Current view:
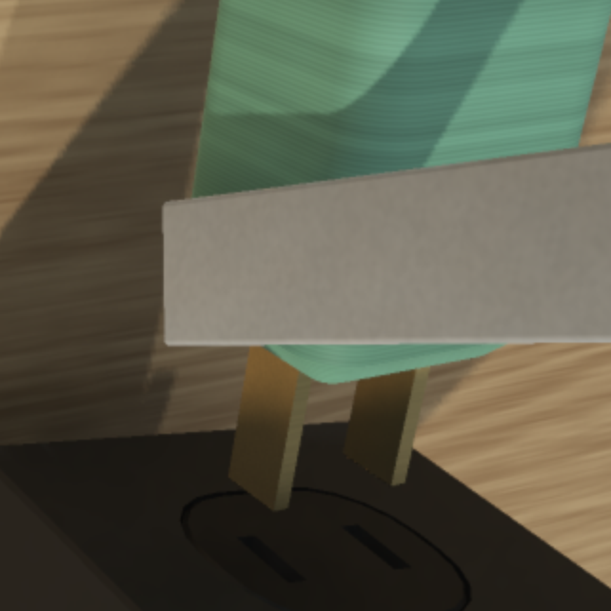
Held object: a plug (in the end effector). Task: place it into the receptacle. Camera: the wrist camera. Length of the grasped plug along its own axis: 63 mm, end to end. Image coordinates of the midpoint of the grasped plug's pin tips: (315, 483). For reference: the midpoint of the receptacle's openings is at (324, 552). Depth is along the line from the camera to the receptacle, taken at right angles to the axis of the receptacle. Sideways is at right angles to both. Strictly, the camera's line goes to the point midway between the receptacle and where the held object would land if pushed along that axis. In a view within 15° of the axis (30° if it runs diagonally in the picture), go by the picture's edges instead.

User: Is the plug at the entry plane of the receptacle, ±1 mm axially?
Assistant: No
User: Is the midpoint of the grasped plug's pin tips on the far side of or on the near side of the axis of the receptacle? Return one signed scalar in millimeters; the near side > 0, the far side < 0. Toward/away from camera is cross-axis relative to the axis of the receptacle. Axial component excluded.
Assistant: 0
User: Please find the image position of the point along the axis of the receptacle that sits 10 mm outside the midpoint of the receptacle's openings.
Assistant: (363, 458)
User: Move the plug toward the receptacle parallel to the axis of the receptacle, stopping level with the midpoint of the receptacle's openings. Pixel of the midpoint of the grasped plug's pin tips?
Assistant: (293, 538)
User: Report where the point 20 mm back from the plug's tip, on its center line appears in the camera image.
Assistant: (354, 278)
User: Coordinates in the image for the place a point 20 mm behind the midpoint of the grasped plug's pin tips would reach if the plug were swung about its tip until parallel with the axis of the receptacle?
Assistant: (395, 283)
